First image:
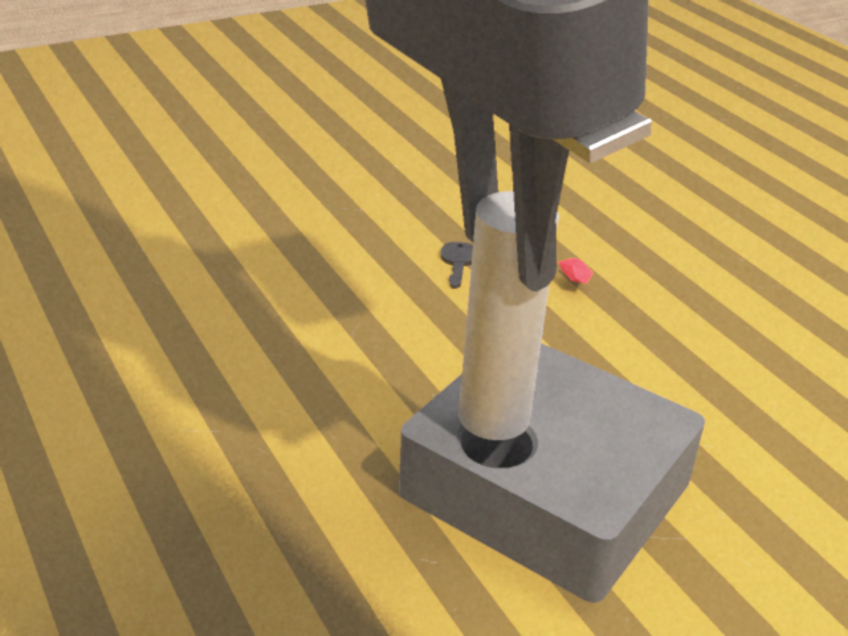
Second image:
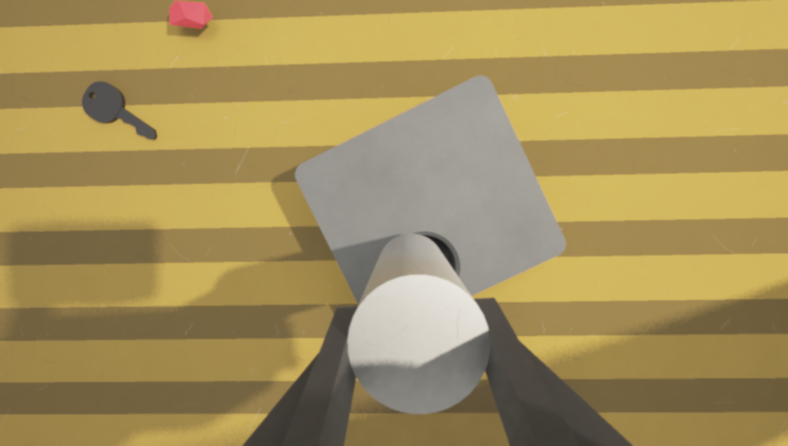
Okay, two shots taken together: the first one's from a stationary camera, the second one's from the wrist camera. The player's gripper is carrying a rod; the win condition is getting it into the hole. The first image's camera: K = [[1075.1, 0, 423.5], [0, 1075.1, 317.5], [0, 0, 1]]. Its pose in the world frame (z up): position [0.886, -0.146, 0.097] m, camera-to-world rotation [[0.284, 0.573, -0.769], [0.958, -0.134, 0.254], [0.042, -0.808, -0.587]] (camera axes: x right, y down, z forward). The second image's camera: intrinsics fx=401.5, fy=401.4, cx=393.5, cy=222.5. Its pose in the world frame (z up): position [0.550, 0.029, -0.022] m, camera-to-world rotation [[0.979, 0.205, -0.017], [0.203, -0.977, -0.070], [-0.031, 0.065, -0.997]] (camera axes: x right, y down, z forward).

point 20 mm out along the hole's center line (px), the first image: (500, 404)
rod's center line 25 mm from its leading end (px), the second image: (412, 276)
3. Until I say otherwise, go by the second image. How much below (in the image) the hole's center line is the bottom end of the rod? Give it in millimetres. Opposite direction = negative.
-1.8
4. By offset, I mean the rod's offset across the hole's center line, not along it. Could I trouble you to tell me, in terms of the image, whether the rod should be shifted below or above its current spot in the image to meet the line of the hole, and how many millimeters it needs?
Below, 1.8 mm
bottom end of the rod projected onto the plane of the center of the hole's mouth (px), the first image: (492, 429)
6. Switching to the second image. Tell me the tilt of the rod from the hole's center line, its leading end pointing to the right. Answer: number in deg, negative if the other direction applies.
0
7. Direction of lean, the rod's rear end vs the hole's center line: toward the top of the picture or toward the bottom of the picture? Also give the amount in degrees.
0°
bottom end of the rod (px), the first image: (494, 415)
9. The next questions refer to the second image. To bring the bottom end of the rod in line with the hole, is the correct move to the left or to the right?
right
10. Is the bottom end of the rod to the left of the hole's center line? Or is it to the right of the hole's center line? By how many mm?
6.6 mm left
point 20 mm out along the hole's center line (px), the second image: (426, 275)
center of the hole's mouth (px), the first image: (497, 439)
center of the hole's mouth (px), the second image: (424, 267)
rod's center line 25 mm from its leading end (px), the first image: (499, 370)
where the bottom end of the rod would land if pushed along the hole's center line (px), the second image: (410, 263)
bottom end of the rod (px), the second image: (411, 266)
